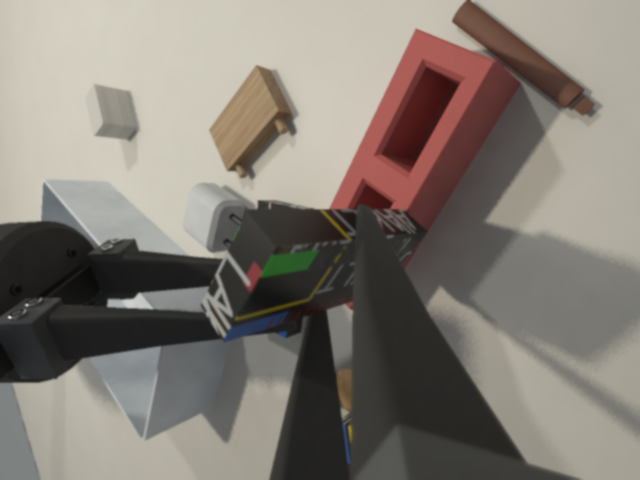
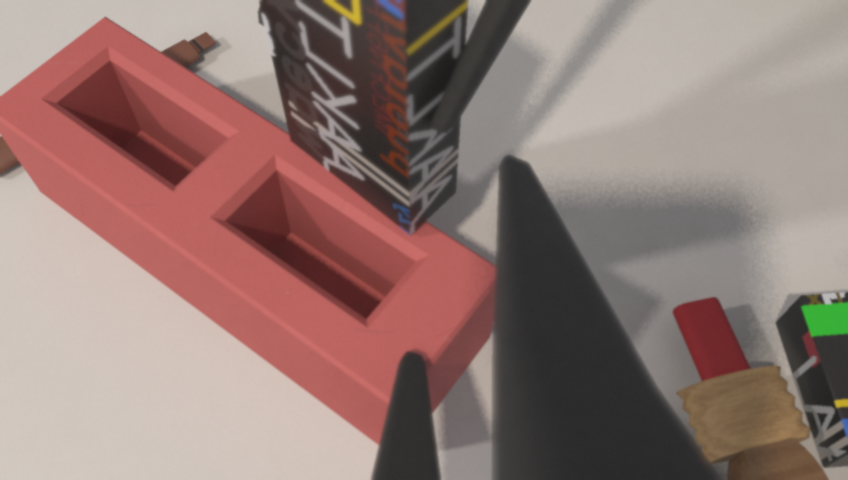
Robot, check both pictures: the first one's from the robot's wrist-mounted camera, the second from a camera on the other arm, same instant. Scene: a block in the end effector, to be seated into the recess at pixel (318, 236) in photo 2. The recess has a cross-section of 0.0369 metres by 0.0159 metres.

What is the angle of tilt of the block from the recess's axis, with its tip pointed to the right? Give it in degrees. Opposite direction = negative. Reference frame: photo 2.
1
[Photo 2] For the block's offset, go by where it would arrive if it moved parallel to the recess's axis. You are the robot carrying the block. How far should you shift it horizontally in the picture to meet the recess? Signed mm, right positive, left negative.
-12.3 mm
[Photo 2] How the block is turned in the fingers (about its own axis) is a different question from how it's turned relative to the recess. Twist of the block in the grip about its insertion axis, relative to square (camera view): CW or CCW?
CW
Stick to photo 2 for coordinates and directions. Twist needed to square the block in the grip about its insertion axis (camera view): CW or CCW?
CCW
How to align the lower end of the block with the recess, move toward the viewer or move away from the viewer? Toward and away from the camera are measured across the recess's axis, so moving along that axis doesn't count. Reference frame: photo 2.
Toward
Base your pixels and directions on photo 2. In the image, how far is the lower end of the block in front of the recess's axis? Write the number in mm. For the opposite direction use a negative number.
-14.8
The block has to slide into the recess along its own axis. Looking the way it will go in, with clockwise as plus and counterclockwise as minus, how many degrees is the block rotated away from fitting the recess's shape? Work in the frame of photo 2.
+6°
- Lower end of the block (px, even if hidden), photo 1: (391, 252)
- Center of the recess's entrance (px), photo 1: (358, 229)
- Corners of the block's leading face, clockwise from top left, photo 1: (403, 210), (427, 231), (379, 291), (359, 270)
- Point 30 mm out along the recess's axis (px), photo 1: (313, 234)
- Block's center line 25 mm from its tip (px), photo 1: (356, 258)
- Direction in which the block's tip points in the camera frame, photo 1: [0.64, -0.06, 0.77]
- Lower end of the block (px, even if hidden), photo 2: (371, 167)
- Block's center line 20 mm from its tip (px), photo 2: (366, 105)
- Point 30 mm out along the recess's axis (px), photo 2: (303, 145)
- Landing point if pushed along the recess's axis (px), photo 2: (371, 169)
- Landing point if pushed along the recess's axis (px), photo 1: (391, 252)
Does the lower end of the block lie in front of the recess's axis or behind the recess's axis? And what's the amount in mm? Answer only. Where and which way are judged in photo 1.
15.0 mm in front
